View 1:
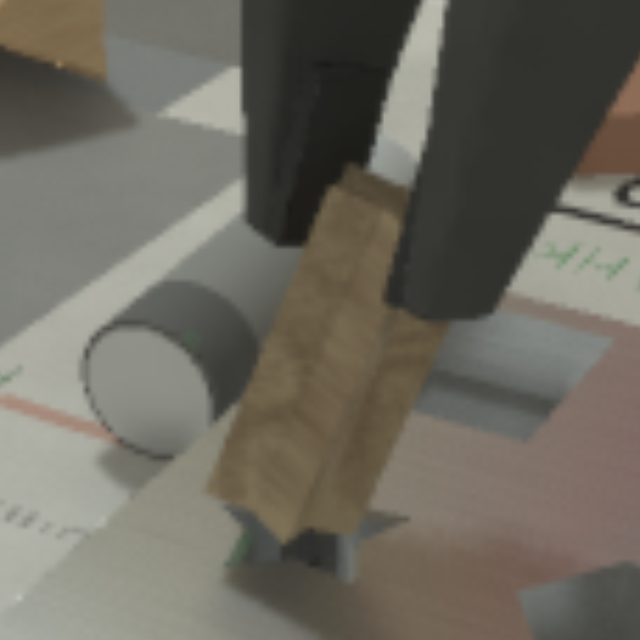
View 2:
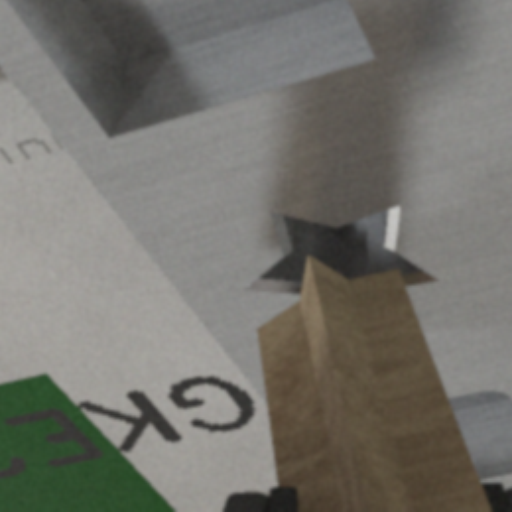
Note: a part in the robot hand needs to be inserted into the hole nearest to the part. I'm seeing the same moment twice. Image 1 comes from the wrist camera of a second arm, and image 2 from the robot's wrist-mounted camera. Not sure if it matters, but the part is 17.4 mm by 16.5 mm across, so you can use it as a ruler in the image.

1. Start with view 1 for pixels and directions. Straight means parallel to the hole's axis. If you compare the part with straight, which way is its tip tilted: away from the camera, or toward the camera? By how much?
Toward the camera, 7 degrees

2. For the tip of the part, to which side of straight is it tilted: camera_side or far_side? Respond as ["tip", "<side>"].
["tip", "camera_side"]

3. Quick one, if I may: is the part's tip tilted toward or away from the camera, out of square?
Toward

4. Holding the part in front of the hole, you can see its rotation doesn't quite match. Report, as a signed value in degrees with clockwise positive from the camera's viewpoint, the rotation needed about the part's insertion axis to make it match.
-20 degrees

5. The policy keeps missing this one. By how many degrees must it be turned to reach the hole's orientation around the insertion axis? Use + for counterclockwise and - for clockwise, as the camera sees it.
20°

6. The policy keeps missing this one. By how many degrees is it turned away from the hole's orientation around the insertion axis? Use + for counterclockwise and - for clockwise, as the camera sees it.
-20°

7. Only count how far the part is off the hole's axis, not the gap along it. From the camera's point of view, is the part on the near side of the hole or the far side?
The near side.

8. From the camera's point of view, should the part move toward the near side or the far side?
Toward the far side.

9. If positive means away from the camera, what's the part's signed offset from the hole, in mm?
-2.1 mm

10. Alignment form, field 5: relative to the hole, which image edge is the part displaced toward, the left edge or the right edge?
Left edge

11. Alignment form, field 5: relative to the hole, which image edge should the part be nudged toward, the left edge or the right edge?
Right edge

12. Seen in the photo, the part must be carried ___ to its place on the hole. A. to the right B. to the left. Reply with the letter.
A

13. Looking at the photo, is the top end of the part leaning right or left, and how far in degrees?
Right, 20°
